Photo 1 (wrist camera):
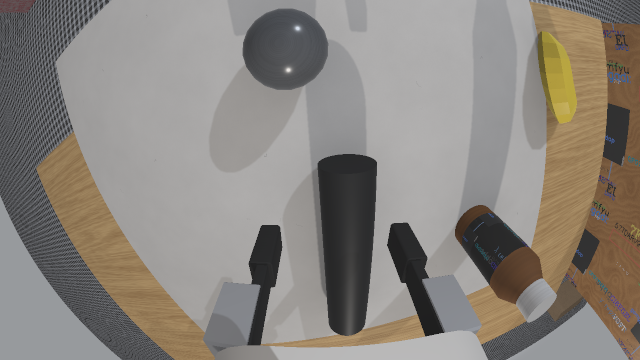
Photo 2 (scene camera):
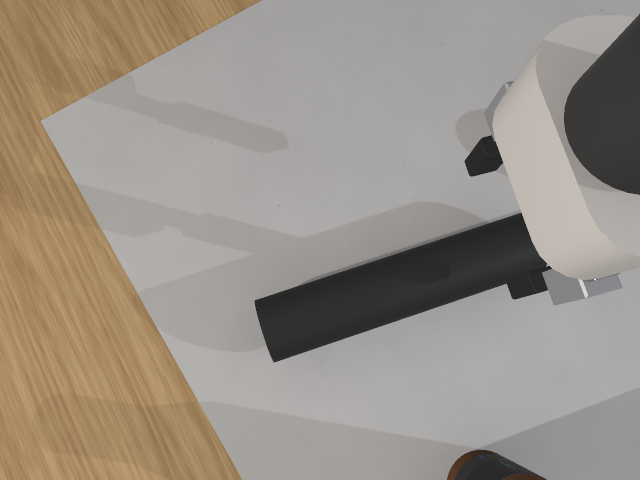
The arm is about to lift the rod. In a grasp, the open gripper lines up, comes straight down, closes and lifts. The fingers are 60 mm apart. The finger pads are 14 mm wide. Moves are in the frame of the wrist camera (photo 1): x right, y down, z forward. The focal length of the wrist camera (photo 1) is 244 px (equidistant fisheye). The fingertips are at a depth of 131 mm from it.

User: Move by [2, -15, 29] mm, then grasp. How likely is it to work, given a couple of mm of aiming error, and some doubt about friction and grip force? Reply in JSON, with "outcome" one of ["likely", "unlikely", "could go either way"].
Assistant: {"outcome": "could go either way"}

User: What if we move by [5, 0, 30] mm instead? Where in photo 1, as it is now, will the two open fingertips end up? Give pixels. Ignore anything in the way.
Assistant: [295, 226] and [383, 225]

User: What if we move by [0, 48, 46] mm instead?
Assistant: [292, 281] and [369, 280]
